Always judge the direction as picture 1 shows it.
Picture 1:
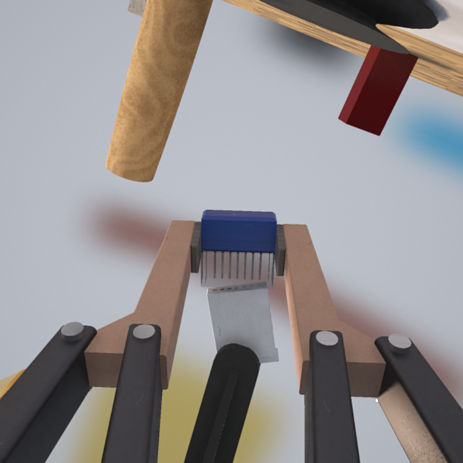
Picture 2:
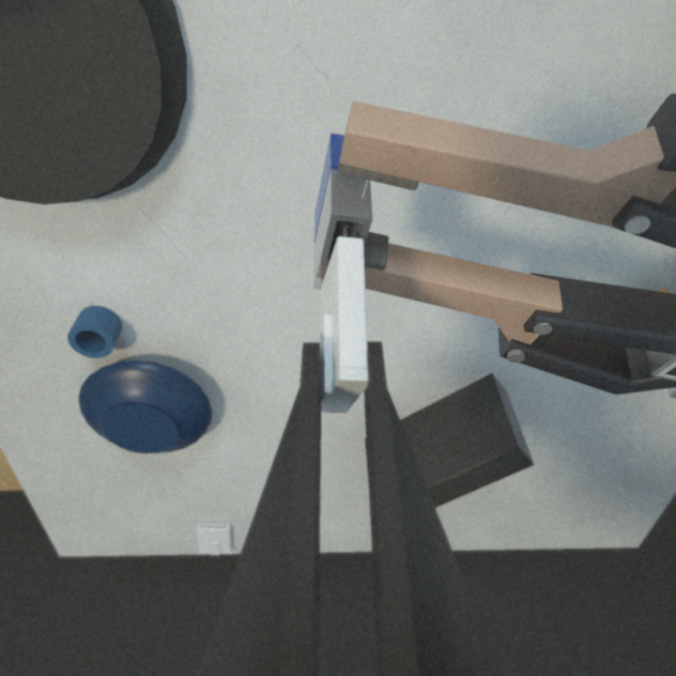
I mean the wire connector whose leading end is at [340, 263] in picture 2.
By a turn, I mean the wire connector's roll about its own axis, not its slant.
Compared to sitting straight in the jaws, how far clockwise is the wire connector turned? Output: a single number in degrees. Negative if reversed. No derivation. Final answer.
-11

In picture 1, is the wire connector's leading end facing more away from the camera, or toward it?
Toward
